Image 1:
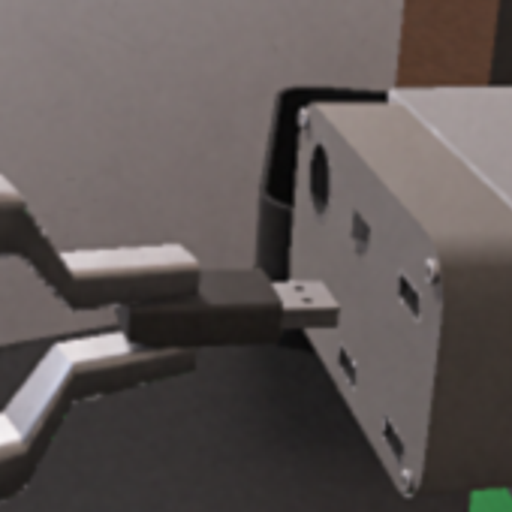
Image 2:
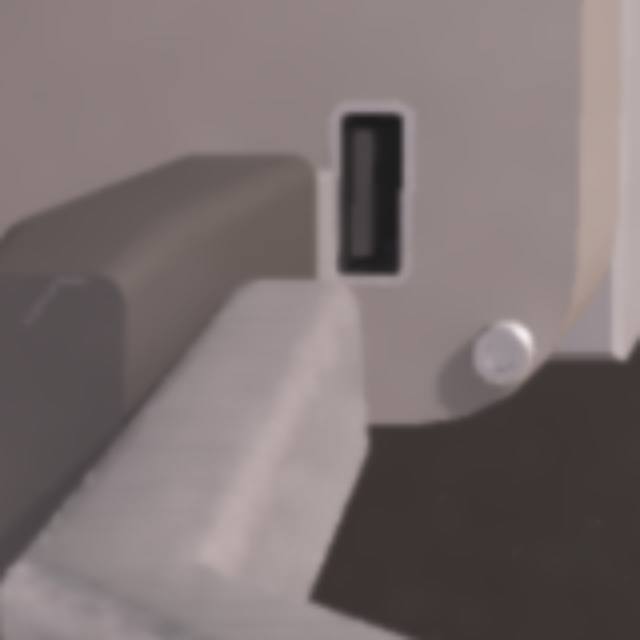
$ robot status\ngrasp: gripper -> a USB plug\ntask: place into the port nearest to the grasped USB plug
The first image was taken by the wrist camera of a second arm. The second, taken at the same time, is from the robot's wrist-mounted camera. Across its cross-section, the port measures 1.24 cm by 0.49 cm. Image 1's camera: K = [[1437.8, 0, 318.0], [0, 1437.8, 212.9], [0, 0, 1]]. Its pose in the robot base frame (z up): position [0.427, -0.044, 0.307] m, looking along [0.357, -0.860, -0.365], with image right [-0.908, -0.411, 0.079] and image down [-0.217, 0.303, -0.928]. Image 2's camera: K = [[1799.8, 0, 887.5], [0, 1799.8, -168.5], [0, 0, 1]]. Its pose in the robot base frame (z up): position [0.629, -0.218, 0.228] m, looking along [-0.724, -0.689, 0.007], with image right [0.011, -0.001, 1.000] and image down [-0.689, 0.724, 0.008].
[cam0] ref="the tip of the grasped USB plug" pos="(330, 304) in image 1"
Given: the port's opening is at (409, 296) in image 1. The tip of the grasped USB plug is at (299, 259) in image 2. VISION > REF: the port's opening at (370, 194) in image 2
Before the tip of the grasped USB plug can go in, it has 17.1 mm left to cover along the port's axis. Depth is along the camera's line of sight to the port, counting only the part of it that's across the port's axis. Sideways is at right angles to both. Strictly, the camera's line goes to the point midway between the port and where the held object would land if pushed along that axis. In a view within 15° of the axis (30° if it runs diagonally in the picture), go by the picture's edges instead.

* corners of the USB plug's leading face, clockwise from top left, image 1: (322, 281), (340, 306), (338, 328), (319, 301)
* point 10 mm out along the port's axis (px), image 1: (361, 298)
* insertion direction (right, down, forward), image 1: [0.96, -0.03, 0.28]
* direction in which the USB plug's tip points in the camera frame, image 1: [0.95, -0.01, 0.31]
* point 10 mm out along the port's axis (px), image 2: (331, 213)
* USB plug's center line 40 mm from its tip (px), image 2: (46, 431)
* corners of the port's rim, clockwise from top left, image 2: (340, 112), (405, 112), (401, 276), (336, 276)
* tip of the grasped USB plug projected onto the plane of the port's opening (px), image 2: (370, 221)
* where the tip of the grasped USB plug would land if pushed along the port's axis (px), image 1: (412, 300)

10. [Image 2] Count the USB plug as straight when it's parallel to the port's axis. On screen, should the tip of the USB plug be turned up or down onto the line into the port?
down

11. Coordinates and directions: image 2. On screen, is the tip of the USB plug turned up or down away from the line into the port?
up

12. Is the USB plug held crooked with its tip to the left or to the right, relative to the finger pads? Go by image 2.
left

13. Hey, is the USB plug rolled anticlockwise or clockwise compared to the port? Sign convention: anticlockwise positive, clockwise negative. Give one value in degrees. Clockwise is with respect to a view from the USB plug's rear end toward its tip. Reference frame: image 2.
0

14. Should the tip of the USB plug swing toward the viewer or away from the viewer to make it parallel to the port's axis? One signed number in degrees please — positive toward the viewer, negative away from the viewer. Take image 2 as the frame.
+1
